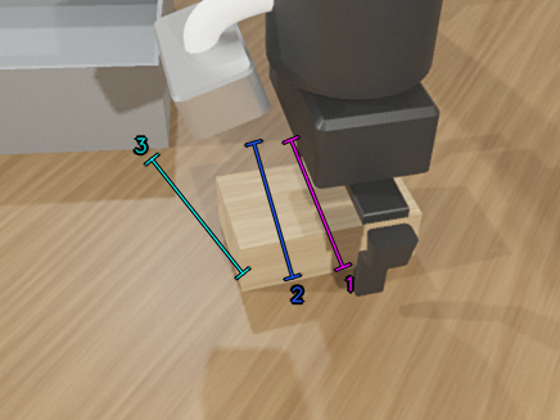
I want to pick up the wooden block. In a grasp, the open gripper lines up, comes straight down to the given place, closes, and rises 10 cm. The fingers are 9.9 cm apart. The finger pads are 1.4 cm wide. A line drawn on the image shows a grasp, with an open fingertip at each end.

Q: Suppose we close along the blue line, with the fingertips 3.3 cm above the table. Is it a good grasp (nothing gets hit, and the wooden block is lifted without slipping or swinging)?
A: No.
